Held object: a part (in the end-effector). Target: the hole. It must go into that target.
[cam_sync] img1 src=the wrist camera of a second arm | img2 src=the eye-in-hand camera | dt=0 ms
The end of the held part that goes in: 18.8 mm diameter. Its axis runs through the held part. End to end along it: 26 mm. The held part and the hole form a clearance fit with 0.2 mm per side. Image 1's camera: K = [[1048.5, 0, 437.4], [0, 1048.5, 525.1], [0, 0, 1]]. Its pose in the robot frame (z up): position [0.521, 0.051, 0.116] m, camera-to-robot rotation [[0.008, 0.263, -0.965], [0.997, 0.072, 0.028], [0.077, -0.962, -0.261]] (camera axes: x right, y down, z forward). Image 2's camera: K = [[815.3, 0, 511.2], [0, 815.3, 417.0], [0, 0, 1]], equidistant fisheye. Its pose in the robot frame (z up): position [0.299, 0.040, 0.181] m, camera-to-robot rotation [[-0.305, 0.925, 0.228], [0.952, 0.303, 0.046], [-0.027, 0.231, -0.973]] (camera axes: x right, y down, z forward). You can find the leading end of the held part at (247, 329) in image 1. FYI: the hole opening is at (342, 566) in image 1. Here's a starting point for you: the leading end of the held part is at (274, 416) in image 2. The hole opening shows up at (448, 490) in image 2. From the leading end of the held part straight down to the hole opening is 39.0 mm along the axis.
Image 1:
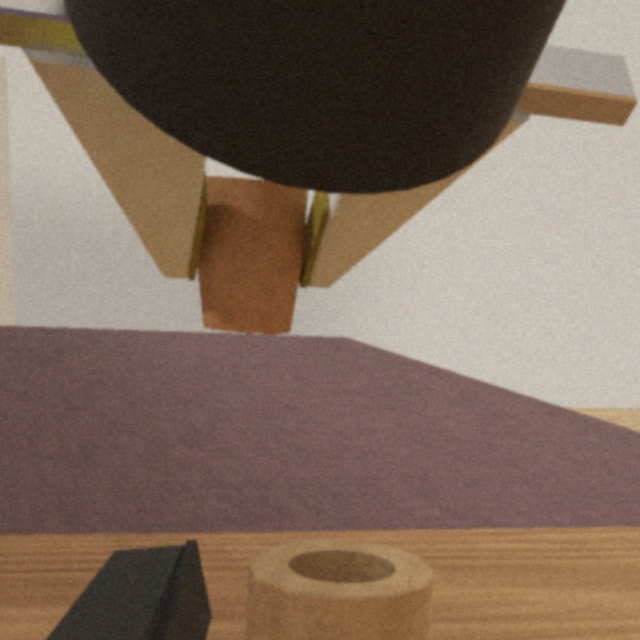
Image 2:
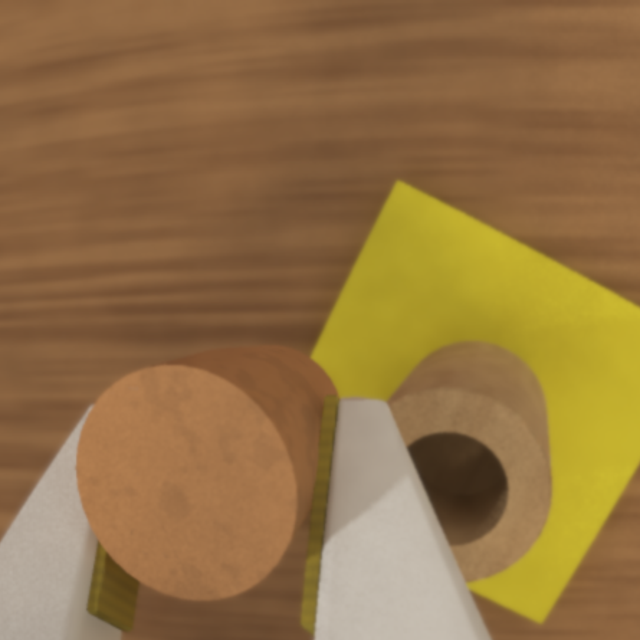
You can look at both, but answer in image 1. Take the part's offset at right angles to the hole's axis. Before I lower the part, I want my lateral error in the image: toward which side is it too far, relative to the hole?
The left.
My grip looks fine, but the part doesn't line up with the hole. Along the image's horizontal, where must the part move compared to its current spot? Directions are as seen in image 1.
To the right of it.
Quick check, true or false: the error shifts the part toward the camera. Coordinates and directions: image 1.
False
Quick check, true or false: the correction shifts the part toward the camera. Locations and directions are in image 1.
True
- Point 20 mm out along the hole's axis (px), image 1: (348, 456)
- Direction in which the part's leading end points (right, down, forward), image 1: [-0.08, 0.96, 0.25]
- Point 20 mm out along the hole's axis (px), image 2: (433, 536)
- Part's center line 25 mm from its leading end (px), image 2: (184, 484)
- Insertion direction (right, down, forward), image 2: [0.03, -0.23, 0.97]
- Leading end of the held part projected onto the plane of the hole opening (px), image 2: (350, 358)
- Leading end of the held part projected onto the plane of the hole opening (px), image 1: (241, 534)
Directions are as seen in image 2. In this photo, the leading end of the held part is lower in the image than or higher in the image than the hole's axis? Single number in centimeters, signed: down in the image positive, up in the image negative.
-2.1
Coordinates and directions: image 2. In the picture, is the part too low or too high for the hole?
It's too high in the picture.
